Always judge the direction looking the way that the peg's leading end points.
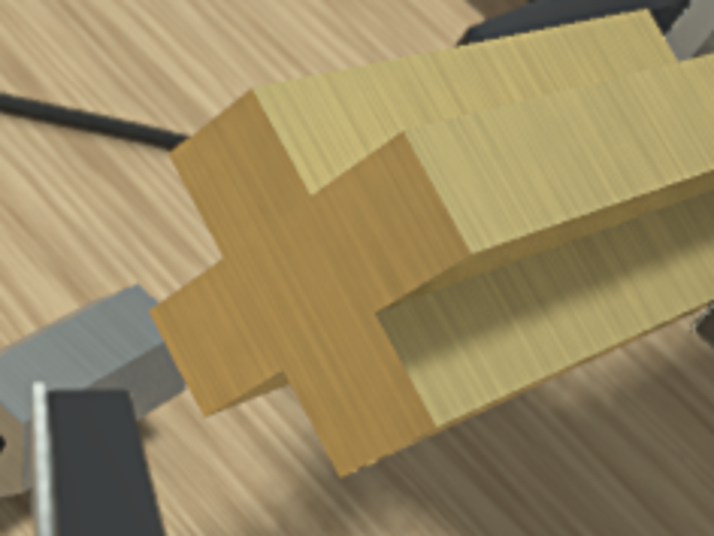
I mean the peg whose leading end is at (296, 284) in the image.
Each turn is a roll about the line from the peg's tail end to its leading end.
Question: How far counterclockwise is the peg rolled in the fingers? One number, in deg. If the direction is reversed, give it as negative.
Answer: +19
